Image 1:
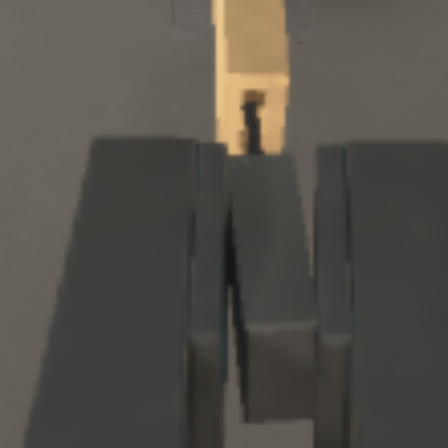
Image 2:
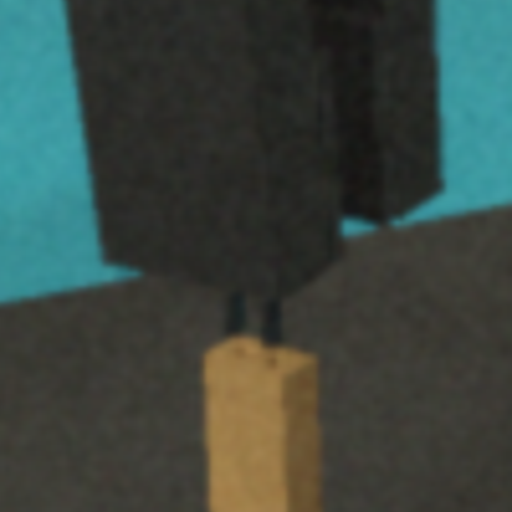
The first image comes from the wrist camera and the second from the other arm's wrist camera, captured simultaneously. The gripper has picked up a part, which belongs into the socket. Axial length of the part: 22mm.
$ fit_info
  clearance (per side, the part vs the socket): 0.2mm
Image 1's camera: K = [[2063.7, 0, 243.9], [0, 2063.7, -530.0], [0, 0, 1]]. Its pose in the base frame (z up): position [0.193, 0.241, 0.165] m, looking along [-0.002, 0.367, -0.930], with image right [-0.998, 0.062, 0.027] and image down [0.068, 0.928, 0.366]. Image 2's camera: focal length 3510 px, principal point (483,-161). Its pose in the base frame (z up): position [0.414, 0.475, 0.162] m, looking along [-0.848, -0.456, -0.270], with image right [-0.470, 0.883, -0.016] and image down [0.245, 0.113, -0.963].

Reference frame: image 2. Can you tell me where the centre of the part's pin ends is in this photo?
(252,341)
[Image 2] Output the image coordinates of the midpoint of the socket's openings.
(260,355)
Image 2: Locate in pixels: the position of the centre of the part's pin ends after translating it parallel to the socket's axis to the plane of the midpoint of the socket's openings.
(253,355)
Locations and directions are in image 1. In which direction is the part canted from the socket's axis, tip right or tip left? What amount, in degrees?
3° left
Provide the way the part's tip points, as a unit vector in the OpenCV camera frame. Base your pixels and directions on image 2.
[-0.05, 0.97, 0.24]
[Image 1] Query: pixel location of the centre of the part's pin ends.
(249,127)
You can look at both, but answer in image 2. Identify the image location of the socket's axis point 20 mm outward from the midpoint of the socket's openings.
(252,119)
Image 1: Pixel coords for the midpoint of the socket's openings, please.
(253,121)
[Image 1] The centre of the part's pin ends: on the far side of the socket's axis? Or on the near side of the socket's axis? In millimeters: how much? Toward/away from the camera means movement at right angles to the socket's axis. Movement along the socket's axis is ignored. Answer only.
0.5 mm to the near side
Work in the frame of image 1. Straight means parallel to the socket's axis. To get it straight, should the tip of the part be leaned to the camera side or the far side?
Lean it 2° to the far side.
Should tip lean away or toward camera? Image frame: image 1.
away
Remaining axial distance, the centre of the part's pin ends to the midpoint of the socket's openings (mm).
1.3 mm
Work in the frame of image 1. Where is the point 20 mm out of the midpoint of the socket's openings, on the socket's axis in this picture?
(263,337)
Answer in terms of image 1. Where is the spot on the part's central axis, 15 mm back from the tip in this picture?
(270,292)
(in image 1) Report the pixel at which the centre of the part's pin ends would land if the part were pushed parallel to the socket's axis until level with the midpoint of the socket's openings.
(249,115)
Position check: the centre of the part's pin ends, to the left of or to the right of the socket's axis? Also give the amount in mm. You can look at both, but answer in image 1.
0.3 mm left
